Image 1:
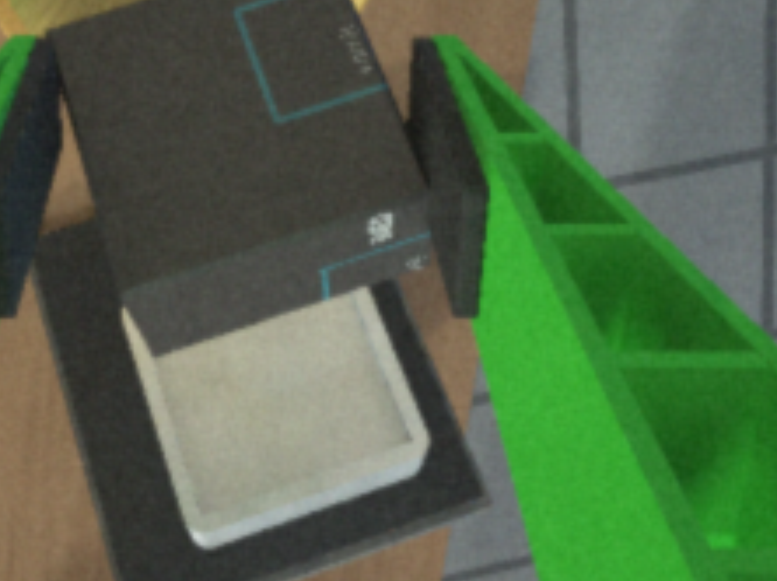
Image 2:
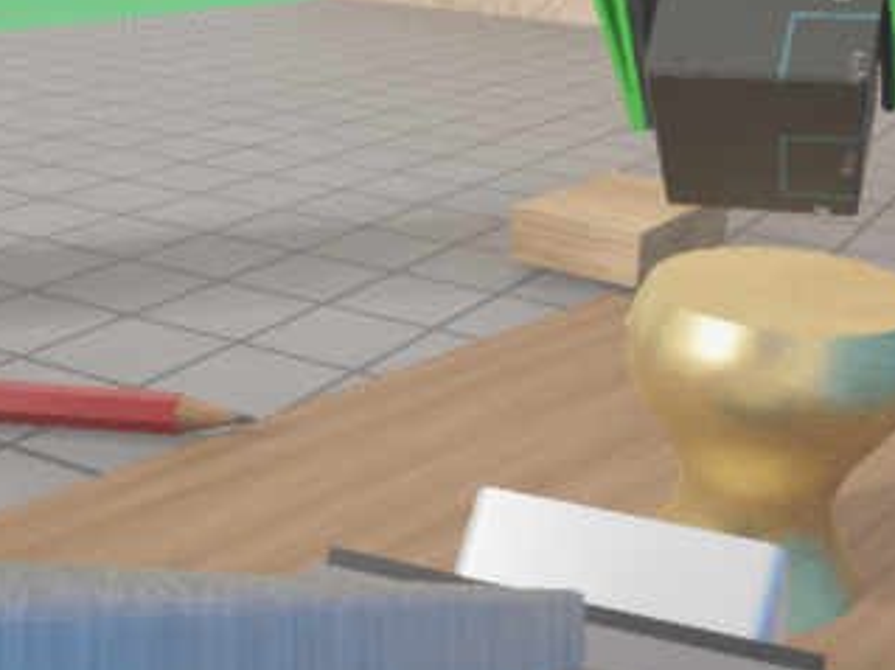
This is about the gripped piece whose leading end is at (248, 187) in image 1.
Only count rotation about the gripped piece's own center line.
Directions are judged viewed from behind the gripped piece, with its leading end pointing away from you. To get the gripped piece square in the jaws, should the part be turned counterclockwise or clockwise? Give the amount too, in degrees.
18 degrees clockwise
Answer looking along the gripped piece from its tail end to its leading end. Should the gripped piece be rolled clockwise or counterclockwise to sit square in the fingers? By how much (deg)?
18 degrees clockwise
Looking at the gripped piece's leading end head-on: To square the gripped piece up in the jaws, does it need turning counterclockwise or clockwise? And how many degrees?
18 degrees counterclockwise
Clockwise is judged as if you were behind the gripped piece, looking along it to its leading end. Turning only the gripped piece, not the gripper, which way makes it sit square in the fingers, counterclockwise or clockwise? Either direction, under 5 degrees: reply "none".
clockwise
